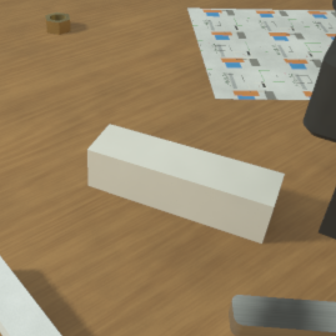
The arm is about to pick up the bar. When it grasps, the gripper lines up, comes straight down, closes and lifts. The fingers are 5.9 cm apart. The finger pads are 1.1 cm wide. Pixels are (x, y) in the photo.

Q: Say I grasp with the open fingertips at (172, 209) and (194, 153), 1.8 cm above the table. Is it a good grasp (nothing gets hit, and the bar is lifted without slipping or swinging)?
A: Yes.
